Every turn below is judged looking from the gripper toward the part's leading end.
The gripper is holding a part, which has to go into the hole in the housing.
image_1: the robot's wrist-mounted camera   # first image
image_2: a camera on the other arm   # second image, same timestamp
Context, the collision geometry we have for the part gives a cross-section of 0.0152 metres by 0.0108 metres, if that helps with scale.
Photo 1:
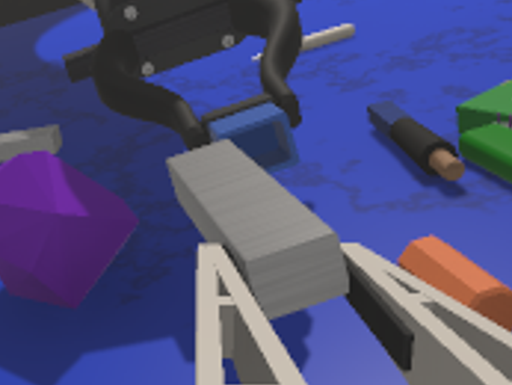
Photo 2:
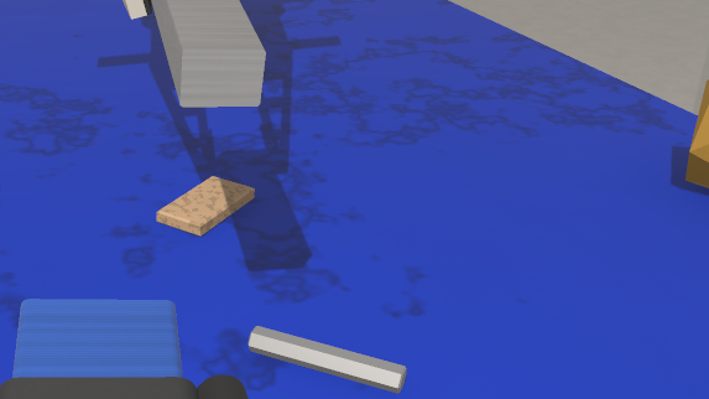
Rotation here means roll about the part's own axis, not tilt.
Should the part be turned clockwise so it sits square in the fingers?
Yes
